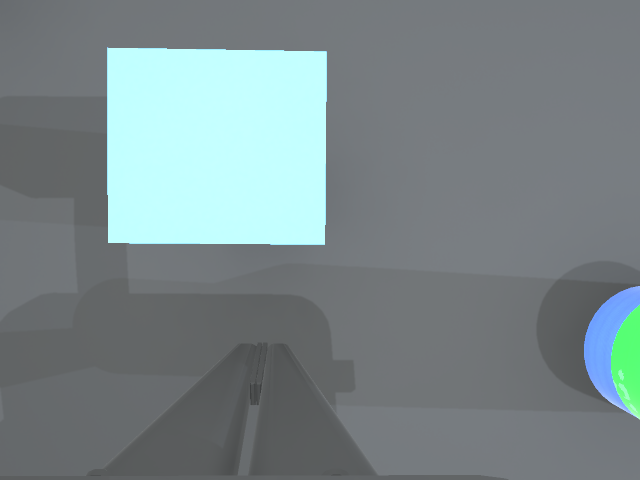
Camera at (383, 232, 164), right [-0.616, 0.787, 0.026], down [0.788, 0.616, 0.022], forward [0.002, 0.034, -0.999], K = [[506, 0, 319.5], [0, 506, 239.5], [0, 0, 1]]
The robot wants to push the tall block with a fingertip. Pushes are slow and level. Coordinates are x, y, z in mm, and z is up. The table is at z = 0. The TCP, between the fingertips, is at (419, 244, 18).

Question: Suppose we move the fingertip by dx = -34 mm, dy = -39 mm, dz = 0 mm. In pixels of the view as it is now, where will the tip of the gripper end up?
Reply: (229, 177)

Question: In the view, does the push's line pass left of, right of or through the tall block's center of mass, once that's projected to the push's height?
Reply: Left of it

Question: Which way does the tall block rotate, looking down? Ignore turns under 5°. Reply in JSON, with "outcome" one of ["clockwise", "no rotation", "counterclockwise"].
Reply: {"outcome": "clockwise"}

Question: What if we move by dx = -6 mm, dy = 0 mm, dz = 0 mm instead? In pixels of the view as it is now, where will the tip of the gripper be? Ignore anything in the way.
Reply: (276, 335)
